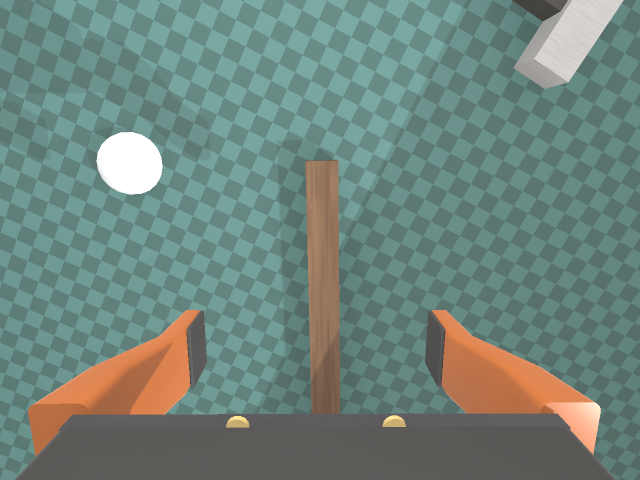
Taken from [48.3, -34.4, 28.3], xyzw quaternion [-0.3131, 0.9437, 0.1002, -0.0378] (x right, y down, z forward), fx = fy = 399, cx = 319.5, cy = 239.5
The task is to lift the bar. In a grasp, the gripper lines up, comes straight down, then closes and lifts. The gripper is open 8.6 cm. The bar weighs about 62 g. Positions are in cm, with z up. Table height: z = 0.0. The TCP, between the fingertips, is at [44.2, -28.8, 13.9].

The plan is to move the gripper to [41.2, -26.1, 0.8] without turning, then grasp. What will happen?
It's held firmly, and lifts cleanly.

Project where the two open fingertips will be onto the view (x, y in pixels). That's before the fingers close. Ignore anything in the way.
[268, 306] and [386, 306]

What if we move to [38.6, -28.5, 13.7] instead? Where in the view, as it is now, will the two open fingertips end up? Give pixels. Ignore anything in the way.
[316, 414] and [523, 413]

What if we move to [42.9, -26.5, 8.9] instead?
[226, 338] and [390, 338]

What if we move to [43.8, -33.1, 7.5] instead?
[289, 224] and [452, 225]

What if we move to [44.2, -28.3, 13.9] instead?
[198, 346] and [418, 345]

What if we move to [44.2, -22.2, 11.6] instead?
[142, 417] and [324, 417]

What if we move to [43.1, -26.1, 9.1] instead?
[219, 344] and [384, 344]

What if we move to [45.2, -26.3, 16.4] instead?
[118, 408] and [375, 407]

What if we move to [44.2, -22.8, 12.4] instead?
[141, 420] and [333, 420]
